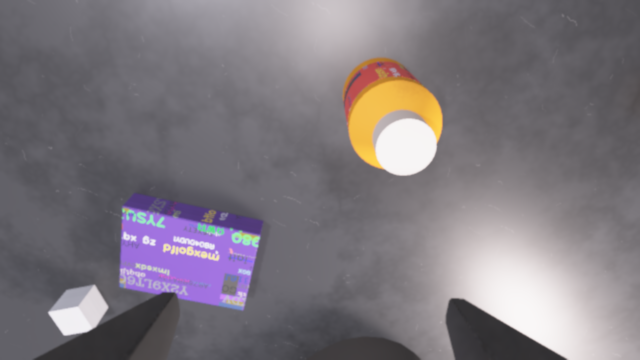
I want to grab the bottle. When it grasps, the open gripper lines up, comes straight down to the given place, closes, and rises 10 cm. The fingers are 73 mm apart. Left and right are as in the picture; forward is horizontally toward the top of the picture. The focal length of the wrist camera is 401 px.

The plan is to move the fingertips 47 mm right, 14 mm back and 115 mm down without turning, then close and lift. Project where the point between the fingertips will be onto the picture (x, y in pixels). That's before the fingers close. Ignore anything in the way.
(403, 173)

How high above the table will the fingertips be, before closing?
77 mm

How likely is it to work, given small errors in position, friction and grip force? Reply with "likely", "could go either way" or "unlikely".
unlikely

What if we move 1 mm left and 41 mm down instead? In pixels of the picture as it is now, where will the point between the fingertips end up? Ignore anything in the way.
(312, 224)

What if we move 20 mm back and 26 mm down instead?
(315, 294)
